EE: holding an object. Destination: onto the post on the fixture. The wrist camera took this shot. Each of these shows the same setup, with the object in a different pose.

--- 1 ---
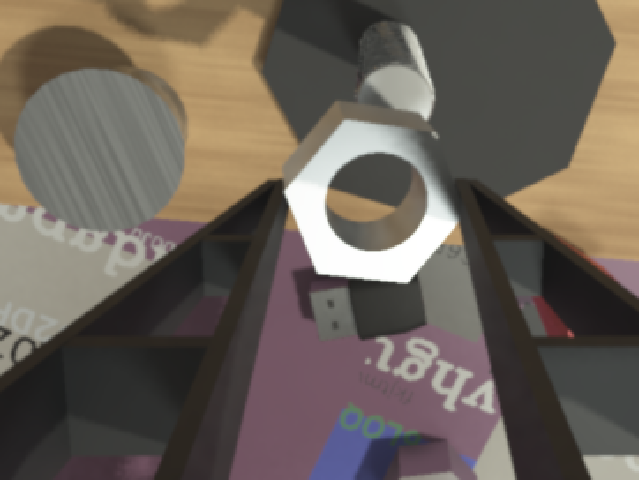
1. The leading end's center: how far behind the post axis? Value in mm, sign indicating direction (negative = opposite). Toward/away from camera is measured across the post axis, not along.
8.5
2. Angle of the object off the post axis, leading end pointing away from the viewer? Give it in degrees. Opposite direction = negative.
1
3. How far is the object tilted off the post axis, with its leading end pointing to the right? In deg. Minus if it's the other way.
-8
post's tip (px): [394, 101]

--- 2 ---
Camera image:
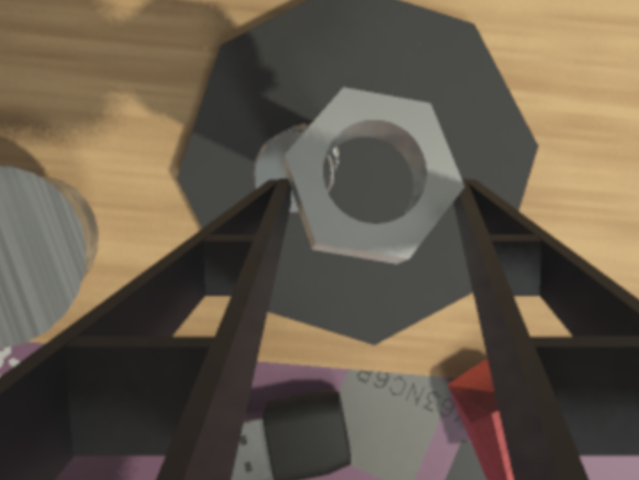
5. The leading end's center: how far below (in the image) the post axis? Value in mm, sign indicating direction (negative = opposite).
0.8
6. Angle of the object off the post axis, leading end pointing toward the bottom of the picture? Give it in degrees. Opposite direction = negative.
15
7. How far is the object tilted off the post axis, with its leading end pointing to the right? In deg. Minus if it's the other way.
-5
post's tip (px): [293, 173]

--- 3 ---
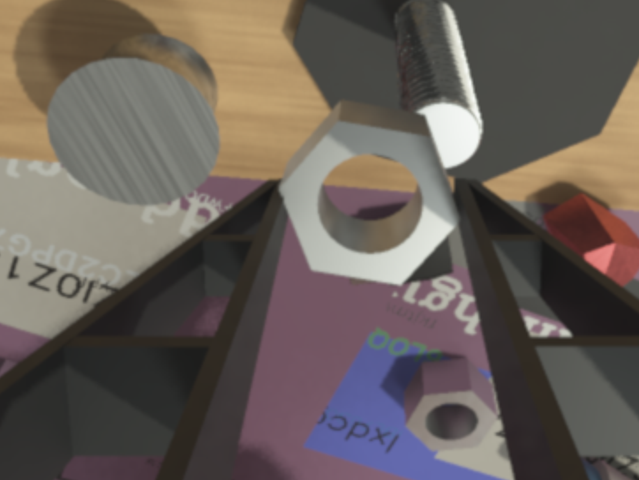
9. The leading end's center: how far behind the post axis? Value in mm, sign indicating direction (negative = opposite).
-1.9
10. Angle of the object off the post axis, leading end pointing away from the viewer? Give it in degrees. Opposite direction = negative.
14
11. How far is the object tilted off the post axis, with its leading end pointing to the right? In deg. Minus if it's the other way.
-1
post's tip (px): [441, 136]
